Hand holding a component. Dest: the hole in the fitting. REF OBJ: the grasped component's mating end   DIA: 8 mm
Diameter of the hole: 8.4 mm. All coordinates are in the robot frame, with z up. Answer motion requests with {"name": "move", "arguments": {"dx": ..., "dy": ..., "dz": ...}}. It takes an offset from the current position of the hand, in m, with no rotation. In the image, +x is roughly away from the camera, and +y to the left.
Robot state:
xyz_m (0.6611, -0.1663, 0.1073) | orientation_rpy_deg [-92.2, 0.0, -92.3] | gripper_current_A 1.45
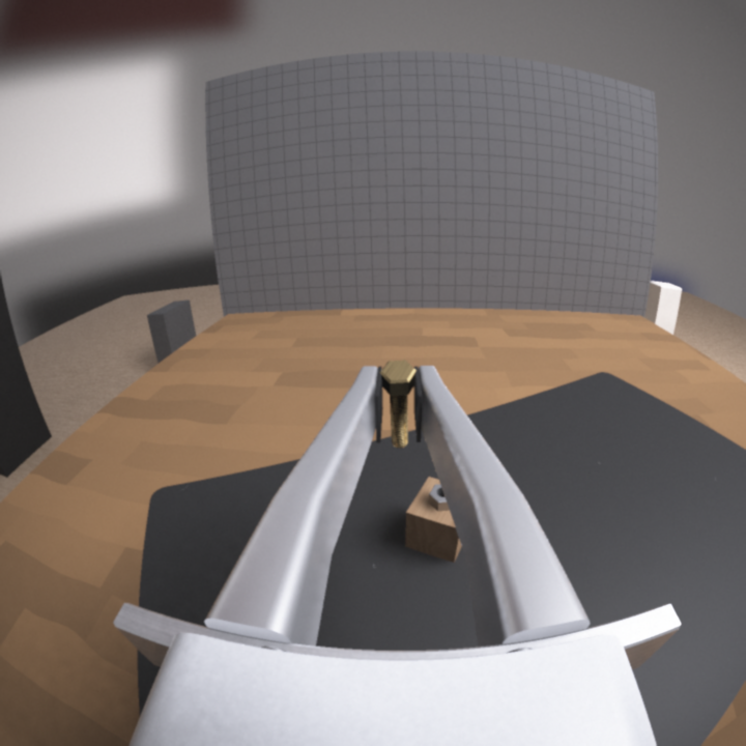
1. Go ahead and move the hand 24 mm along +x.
{"name": "move", "arguments": {"dx": 0.0240, "dy": 0.0000, "dz": 0.0000}}
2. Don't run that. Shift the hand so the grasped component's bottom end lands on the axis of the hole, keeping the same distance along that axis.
{"name": "move", "arguments": {"dx": -0.0018, "dy": -0.0242, "dz": 0.0000}}
